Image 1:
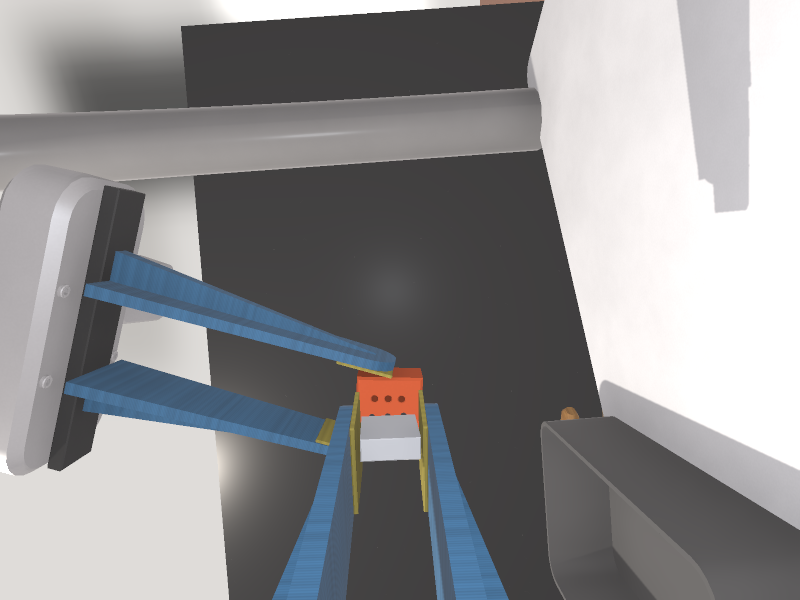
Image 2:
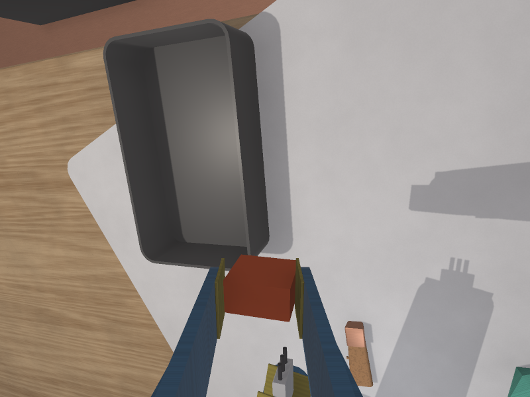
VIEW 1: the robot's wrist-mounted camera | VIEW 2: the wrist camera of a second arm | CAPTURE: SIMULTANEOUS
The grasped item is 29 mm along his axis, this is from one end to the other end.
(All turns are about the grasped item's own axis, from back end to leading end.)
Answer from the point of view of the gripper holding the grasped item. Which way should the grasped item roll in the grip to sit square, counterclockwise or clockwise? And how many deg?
0 degrees
